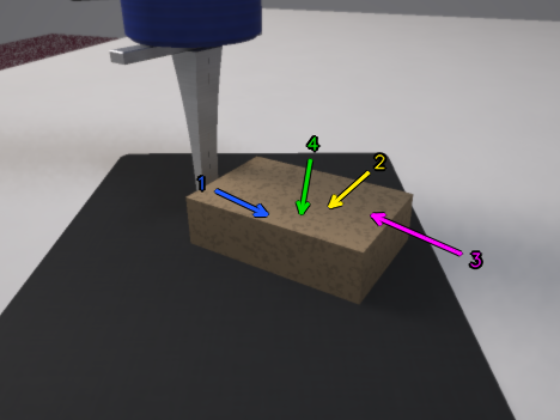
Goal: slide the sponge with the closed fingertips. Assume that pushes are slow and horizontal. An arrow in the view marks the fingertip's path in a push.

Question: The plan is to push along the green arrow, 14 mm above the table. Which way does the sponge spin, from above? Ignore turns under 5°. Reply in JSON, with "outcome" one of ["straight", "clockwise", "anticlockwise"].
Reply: {"outcome": "straight"}

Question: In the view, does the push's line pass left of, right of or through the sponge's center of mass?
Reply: Through it

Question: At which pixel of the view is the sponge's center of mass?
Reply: (300, 218)

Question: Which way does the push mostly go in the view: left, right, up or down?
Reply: down

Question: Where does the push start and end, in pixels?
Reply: From (310, 160) to (301, 212)
